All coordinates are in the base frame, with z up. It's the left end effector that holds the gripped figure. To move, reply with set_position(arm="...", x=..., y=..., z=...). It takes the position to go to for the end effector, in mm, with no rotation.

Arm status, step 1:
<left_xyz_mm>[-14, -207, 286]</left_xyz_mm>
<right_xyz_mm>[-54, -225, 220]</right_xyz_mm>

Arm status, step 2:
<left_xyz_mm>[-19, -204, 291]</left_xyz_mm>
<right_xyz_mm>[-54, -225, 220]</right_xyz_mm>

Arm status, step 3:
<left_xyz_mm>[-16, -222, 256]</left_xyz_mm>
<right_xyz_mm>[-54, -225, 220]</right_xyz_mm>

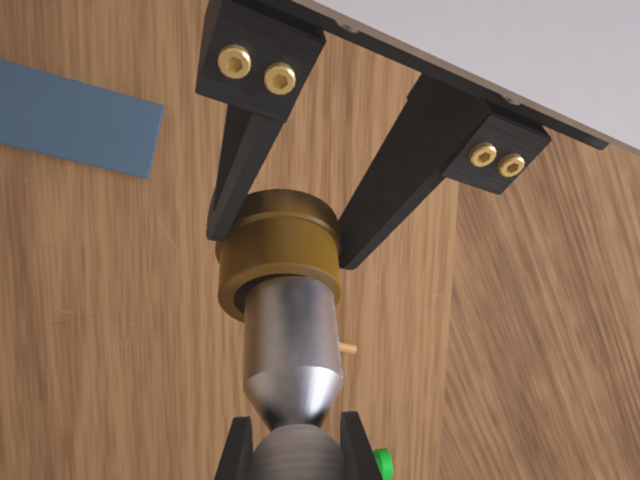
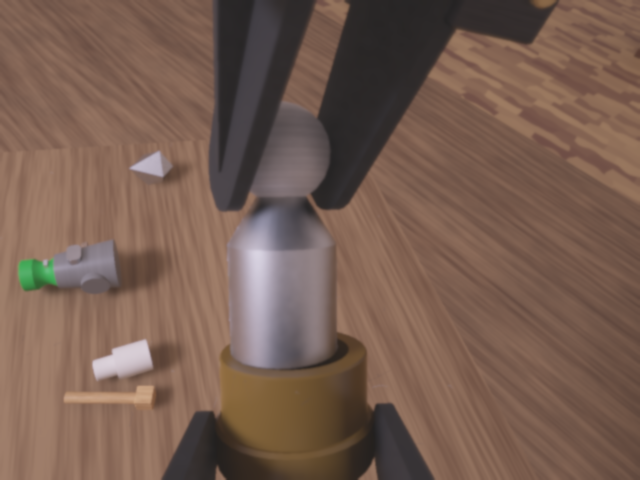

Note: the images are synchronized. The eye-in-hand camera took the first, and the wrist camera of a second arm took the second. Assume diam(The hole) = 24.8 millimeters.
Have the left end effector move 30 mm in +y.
set_position(arm="left", x=-16, y=-192, z=256)

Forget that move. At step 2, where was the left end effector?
[-19, -204, 291]
